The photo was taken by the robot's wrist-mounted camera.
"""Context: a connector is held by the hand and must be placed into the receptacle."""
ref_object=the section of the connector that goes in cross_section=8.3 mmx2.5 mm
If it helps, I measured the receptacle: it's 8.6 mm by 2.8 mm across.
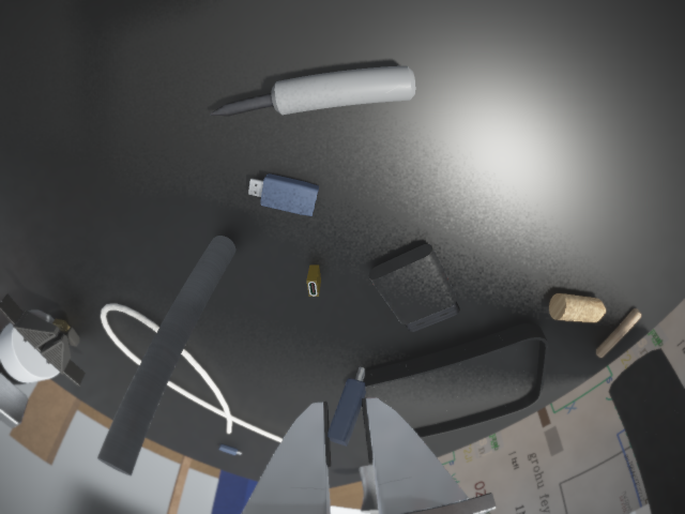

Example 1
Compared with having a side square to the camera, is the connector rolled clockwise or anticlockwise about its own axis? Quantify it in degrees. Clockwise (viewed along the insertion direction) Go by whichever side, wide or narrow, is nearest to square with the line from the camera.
anticlockwise, 9 degrees
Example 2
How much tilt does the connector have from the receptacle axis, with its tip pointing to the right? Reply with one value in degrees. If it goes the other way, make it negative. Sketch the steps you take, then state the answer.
Tip at [362, 370]
30 mm back along its center line: [338, 437]
If it were straight, that would be at [362, 436]
The difference has a component of 21.5 px to the left
At about 2.69 px/mm, that's 21.5 / 2.69 = 8.0 mm
Its tail end leans asin(8.0 / 30) = 15° that way, so its tip points to the right
=> 15
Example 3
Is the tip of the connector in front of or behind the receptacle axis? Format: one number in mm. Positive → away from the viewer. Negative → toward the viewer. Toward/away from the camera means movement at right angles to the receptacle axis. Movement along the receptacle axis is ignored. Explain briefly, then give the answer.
Tip at [362, 370], receptacle at [312, 288]
Gap along the axis ≈ 45.6 mm
Pushed straight in, it lands at [361, 297]
Its miss has a component of 4.4 px away from the viewer
Scale that way ≈ 1.44 px/mm
Offset = 4.4 / 1.44 = 3.1 mm
=> 3.1
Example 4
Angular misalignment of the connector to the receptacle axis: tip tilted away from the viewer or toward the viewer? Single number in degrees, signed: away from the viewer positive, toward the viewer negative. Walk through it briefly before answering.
If it were straight, the connector would be seen about 56° from end-on
It's seen about 70° from end-on
Its tail end leans 70 - 56 = 14° away from the viewer, so its tip points toward the viewer
=> -14
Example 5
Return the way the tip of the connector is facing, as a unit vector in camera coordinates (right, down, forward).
[0.32, -0.71, 0.62]
